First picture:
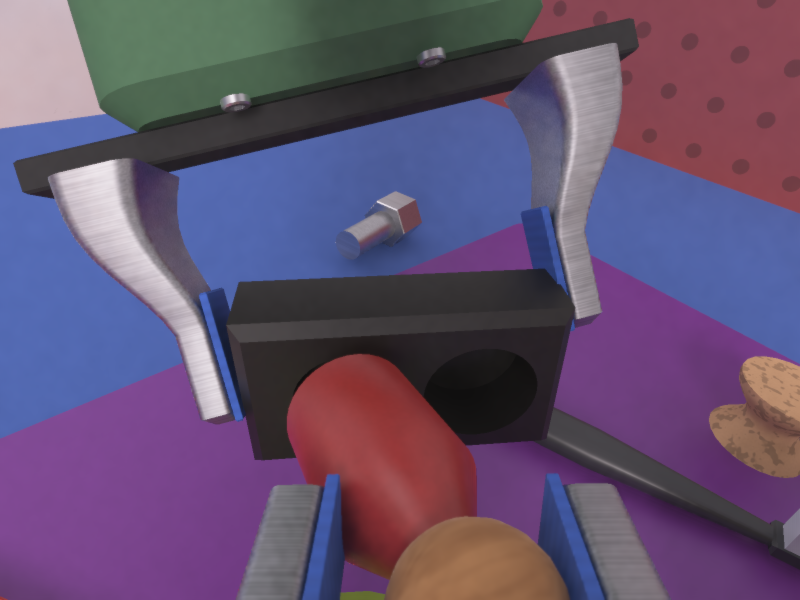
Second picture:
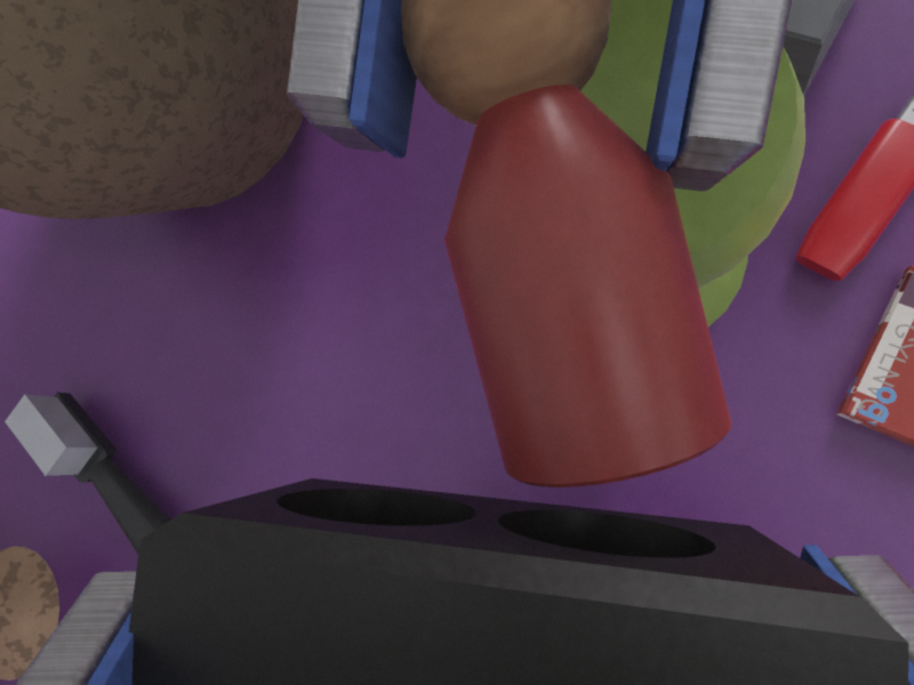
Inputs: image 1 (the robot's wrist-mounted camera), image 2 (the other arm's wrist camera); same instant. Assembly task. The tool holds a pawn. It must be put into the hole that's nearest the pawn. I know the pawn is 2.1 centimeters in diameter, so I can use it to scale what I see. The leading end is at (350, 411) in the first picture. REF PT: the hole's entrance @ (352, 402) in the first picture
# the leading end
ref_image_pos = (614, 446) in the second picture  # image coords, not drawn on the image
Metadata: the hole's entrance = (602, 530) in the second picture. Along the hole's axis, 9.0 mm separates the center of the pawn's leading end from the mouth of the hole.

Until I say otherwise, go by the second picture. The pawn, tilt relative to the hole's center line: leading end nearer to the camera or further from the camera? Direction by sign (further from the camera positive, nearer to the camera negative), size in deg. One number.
13
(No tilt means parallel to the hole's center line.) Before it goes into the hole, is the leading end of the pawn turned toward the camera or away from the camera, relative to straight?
away
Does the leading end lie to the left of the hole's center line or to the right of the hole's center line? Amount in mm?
Right, 0.7 mm
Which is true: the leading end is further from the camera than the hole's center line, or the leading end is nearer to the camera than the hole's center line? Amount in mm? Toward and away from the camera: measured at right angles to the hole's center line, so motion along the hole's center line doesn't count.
Nearer, 6.6 mm
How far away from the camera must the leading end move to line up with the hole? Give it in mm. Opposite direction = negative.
6.6
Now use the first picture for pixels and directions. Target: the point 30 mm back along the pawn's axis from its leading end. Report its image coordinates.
(430, 541)
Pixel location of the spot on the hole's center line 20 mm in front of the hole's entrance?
(354, 494)
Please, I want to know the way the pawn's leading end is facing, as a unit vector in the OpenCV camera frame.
[-0.40, -0.33, 0.86]
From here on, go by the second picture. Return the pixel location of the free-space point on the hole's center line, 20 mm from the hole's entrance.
(613, 338)
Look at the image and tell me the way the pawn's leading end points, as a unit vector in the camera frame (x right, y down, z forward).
[0.26, 0.96, 0.05]
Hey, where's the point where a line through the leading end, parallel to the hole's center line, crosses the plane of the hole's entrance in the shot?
(608, 544)
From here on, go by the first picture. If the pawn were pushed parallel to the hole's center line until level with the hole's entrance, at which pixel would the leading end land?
(349, 375)
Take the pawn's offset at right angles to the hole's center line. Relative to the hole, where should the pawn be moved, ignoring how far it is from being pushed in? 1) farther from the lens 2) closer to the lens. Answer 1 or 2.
1
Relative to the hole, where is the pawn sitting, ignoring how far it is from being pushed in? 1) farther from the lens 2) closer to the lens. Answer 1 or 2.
2
